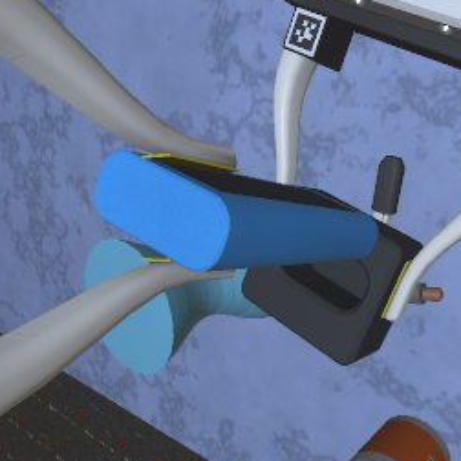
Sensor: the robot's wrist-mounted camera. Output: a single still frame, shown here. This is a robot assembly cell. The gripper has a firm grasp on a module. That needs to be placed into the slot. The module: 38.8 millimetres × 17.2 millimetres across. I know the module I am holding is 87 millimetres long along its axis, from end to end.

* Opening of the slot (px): (318, 269)
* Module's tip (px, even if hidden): (331, 223)
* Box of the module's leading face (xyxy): [289, 191, 376, 257]
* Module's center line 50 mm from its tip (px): (254, 217)
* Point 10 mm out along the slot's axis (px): (304, 271)
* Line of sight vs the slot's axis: 33°
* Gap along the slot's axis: 2.3 mm
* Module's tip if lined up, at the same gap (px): (315, 269)
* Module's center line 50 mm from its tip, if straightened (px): (242, 220)
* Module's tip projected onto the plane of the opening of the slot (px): (334, 223)
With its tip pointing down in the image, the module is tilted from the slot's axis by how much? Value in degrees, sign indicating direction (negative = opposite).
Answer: 1
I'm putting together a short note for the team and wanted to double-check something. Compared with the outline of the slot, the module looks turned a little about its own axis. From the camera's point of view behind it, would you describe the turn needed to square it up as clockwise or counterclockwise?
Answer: Clockwise
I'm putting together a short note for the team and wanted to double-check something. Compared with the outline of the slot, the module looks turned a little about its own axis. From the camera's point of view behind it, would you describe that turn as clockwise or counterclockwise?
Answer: Counterclockwise
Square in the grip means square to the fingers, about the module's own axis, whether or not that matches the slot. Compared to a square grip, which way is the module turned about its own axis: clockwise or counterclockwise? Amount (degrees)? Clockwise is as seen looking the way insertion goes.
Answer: Clockwise, 24°
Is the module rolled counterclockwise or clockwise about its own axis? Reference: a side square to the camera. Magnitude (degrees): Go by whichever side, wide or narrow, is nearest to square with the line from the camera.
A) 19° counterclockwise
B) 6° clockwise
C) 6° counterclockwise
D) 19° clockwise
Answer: D
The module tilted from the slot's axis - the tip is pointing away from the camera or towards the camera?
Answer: Away
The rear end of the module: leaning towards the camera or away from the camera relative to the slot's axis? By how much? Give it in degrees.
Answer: Towards, 5°
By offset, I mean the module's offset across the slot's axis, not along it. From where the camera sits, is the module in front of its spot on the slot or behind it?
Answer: in front
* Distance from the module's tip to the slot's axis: 19.2 mm
